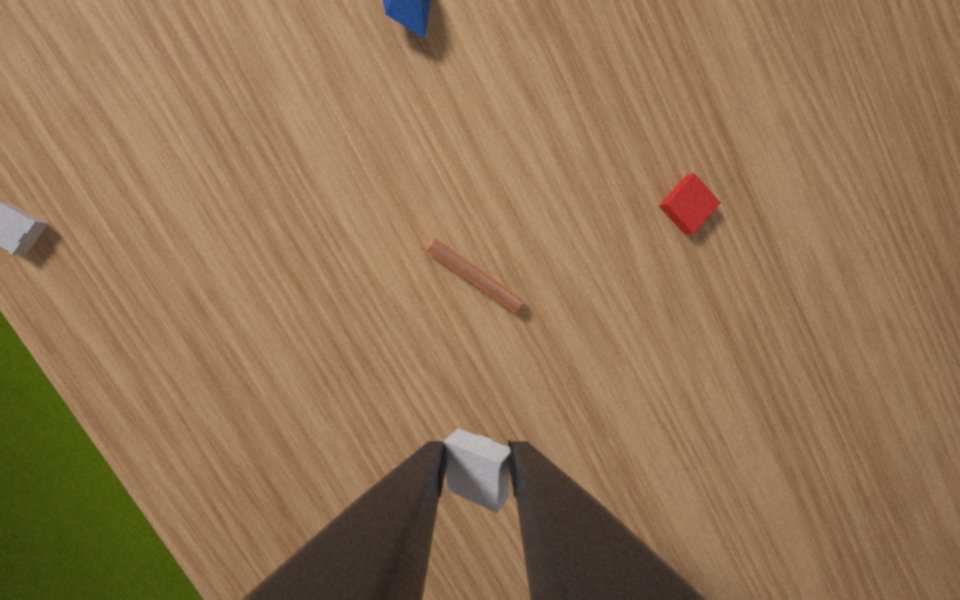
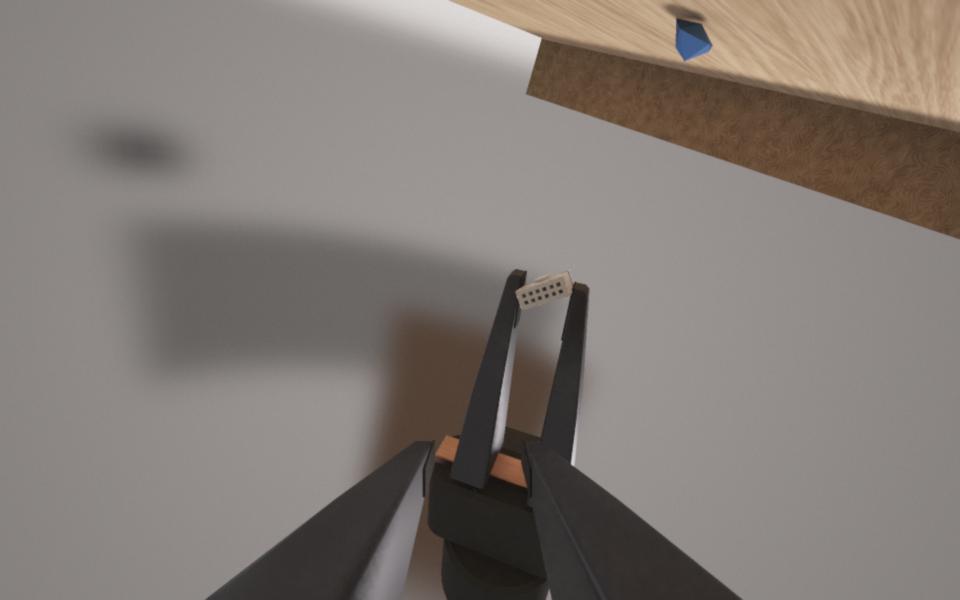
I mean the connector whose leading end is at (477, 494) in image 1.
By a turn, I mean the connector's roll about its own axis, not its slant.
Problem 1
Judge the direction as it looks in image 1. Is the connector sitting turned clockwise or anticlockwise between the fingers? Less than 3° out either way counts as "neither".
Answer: Clockwise

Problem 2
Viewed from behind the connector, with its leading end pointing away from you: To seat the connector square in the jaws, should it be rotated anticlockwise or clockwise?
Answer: Anticlockwise

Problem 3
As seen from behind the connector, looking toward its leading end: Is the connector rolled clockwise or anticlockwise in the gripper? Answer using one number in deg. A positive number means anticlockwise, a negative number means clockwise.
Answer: -31

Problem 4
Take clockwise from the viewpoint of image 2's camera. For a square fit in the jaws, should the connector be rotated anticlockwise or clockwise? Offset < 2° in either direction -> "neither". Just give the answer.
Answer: Clockwise
